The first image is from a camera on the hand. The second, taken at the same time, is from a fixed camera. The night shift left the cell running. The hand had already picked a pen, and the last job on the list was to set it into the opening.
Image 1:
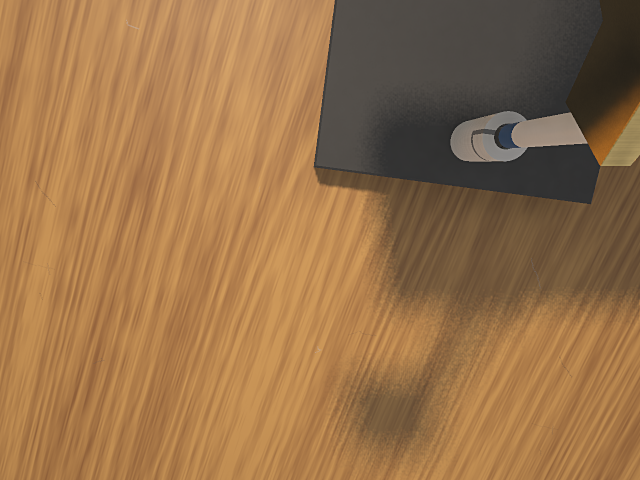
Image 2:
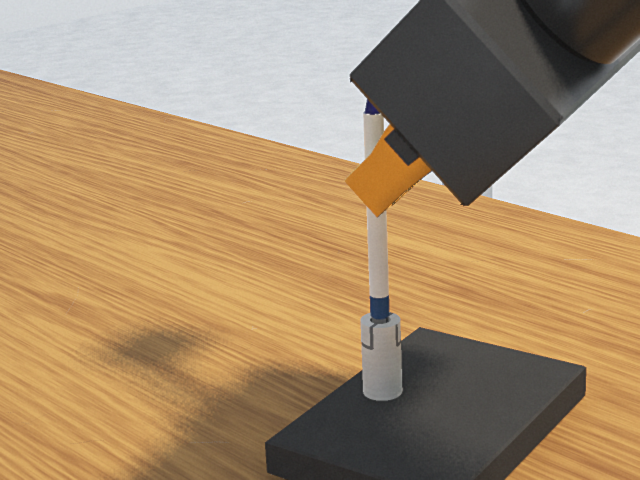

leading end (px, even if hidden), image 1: (509, 136)
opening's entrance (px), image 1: (506, 136)
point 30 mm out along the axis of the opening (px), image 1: (556, 130)
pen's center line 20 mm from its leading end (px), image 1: (540, 132)
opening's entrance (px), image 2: (380, 319)
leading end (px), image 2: (380, 316)
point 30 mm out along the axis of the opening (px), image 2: (378, 253)
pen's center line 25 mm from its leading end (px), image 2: (378, 261)
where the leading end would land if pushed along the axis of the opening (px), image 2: (380, 319)
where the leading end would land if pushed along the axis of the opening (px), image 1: (507, 136)
